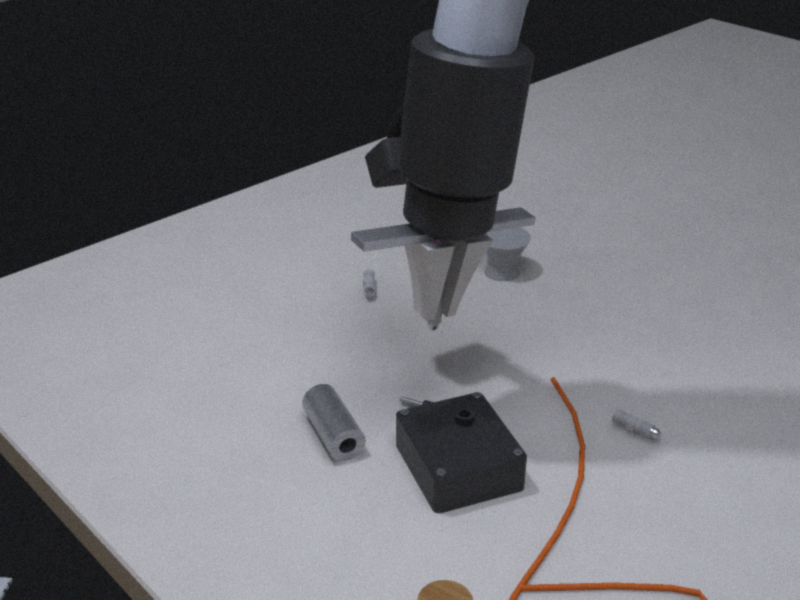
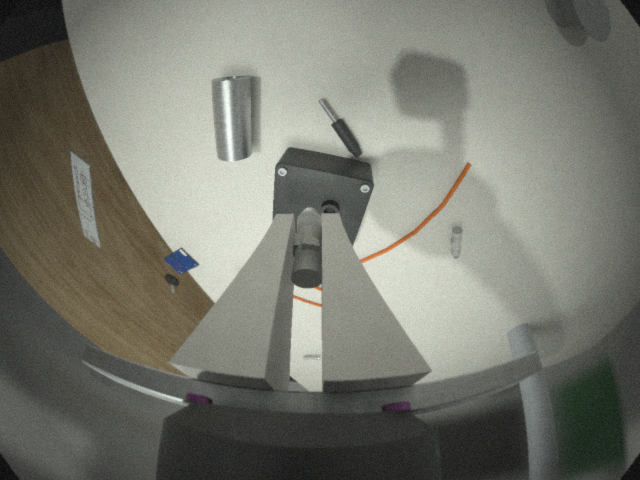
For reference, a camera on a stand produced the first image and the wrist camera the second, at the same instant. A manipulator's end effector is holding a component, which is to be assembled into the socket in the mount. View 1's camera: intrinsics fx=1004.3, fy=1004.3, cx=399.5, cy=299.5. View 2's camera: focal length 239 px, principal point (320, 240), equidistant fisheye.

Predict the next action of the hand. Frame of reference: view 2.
Tilt the component's rear end 7 deg left, pivoting on its leading end. Shift the component 9.4 mm right and 33.2 mm to the far side. Then guide it straight in.
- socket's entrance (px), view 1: (464, 413)
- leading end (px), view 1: (432, 328)
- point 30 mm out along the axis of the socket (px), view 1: (466, 376)
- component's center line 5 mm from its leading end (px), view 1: (433, 321)
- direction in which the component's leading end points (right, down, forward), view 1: [-0.11, 0.87, 0.48]
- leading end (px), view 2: (310, 212)
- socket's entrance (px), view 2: (329, 212)
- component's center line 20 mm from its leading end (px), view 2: (308, 247)
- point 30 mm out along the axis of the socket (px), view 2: (324, 244)
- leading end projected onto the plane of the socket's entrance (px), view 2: (323, 163)
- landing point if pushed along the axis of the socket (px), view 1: (431, 387)
